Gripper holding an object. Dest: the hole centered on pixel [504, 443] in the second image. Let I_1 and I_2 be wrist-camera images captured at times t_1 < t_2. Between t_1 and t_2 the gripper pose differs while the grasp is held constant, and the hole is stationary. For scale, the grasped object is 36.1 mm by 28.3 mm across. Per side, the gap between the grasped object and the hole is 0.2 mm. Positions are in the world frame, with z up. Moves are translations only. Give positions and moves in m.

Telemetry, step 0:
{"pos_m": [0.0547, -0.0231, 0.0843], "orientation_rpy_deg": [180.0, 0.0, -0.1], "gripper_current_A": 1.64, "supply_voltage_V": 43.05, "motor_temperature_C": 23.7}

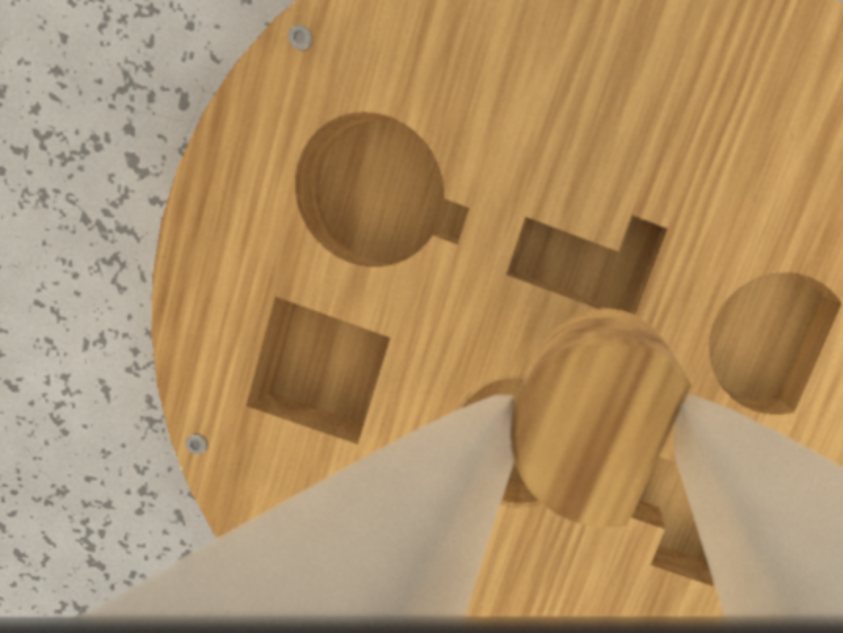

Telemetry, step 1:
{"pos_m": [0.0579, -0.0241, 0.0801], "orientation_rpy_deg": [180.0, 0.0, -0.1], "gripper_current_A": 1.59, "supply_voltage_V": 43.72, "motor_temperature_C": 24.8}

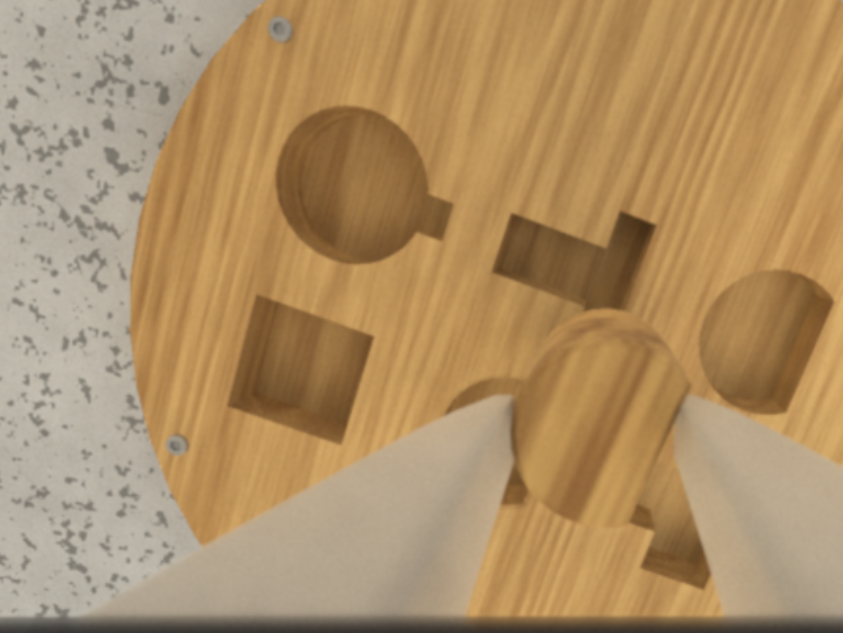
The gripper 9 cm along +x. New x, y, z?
[0.1479, -0.0241, 0.0801]
